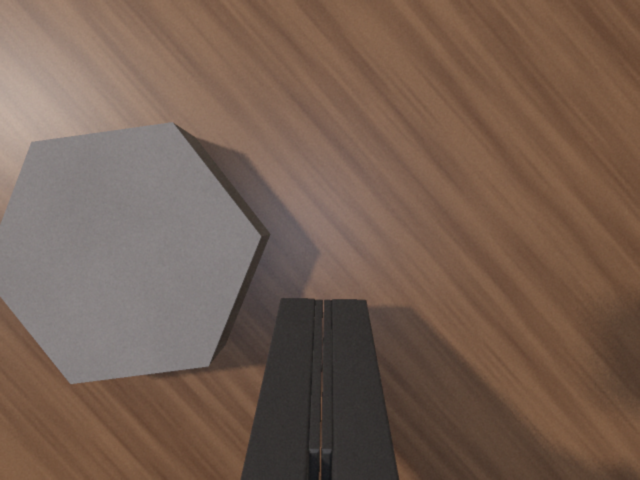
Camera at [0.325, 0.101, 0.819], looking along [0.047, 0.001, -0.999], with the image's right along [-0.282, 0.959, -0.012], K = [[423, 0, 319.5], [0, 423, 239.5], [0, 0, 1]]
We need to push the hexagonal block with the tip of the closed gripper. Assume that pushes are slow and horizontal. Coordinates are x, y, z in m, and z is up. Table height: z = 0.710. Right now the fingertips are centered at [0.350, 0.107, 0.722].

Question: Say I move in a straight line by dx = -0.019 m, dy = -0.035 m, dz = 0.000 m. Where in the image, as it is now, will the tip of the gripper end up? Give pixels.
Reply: [201, 210]

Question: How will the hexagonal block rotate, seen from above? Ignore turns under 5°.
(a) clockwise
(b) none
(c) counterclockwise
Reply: c

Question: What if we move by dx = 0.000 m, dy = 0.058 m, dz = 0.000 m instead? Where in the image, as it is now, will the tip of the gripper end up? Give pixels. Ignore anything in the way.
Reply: [561, 400]

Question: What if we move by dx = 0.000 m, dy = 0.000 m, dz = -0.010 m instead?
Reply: [323, 319]

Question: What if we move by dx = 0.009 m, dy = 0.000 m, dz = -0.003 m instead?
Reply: [312, 363]

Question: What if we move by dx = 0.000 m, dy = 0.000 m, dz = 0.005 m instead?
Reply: [322, 335]
